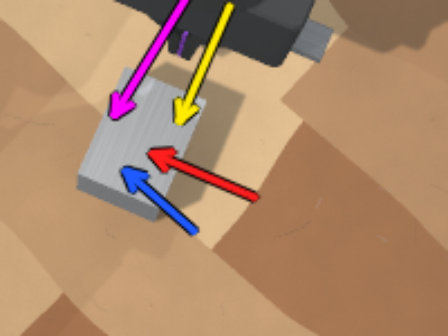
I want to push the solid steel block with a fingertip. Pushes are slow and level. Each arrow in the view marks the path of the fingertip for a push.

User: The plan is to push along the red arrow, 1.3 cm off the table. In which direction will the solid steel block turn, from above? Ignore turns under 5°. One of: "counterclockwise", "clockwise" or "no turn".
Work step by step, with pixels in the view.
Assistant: The push goes from (254, 197) to (152, 153).
In the view, it goes mostly left.
The center of mass is at (140, 145).
The push's line passes through the center of mass.
Pushing left, through the center of mass, slides it with almost no turn.
Answer: no turn
